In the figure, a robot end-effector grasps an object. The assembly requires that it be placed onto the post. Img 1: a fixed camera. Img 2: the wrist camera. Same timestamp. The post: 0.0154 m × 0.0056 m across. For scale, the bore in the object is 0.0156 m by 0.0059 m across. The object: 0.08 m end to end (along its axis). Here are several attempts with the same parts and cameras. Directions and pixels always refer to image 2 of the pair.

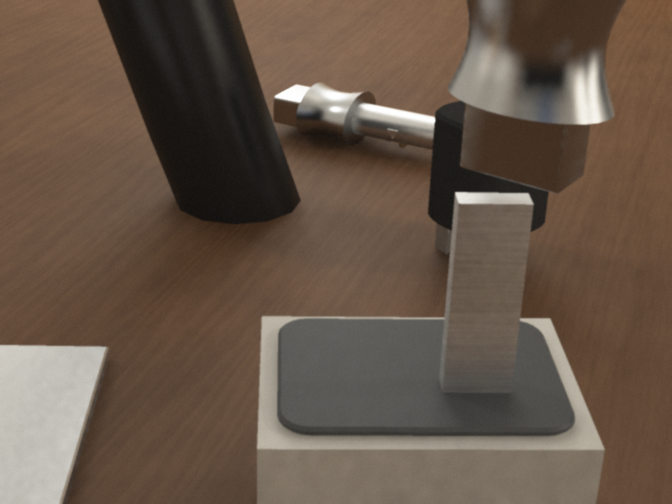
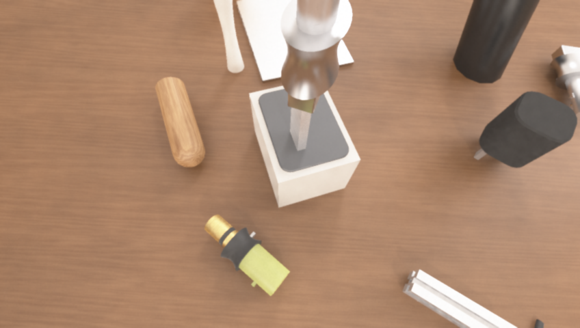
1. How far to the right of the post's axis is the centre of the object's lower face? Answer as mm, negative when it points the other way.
2.4
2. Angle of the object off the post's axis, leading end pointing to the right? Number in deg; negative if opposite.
0
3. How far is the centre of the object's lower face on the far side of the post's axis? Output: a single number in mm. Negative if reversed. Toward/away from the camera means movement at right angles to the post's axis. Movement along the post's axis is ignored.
-4.5
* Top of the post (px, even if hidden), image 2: (302, 93)
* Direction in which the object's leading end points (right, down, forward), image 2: [-0.03, 0.44, 0.90]

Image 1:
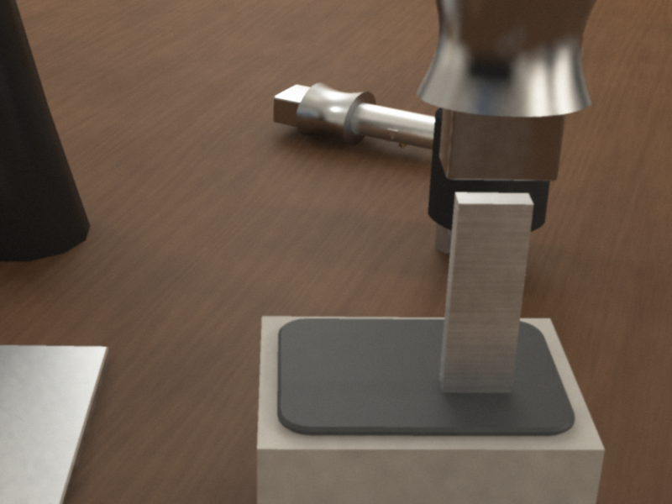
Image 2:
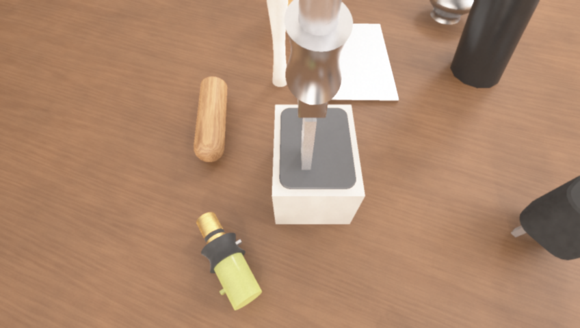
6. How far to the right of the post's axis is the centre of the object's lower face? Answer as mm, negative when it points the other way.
0.0
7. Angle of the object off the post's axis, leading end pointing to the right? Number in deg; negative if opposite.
0
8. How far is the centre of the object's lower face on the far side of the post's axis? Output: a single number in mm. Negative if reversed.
0.0
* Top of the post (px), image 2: (310, 109)
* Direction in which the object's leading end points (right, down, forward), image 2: [0.00, 0.52, 0.86]

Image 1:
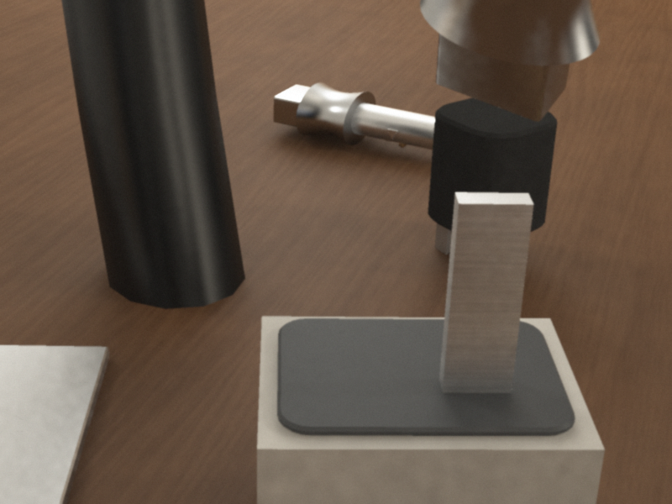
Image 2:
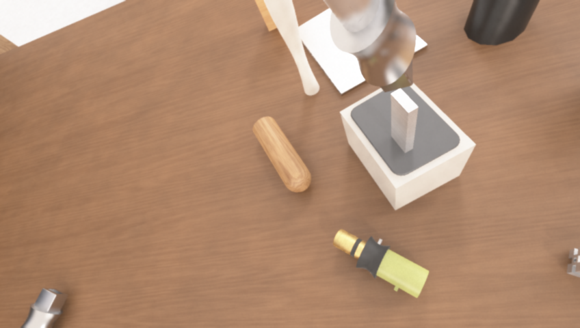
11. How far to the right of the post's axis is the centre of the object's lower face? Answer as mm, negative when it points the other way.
-3.5
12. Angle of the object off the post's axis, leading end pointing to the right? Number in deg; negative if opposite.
18
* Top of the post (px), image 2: (404, 100)
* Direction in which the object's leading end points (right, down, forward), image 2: [0.62, 0.25, 0.75]

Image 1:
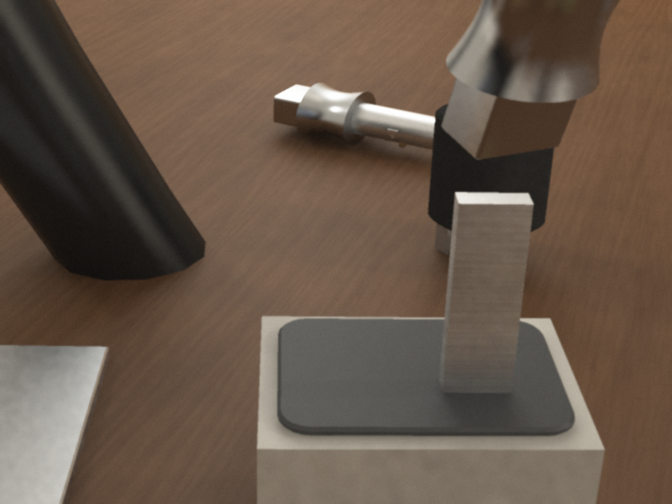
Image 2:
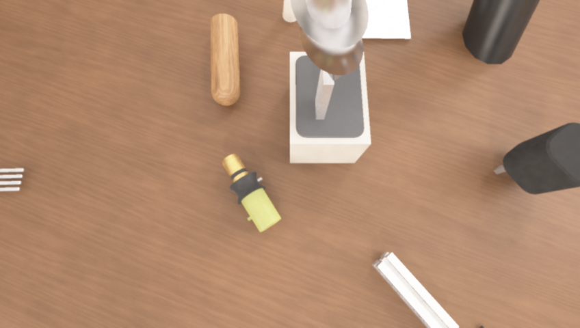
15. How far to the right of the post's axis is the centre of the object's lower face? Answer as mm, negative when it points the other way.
0.1
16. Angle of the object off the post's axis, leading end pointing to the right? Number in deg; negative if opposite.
8
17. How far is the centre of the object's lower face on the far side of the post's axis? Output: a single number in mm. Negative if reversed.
0.0
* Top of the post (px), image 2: (328, 71)
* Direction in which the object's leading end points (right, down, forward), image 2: [0.18, 0.07, 0.98]
